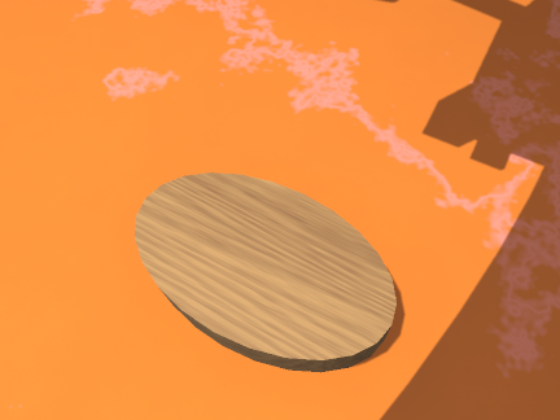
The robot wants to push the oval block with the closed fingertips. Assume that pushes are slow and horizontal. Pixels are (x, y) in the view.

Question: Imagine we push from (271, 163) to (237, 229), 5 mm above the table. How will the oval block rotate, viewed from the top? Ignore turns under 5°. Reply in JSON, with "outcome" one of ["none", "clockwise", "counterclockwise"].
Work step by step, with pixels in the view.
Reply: In the view, it goes mostly down.
The center of mass is at (263, 268). Projected to the push's height, it's at (265, 274).
The push's line passes left of the center of mass.
Pushing down, left of the center of mass, turns it counterclockwise.
Answer: {"outcome": "counterclockwise"}
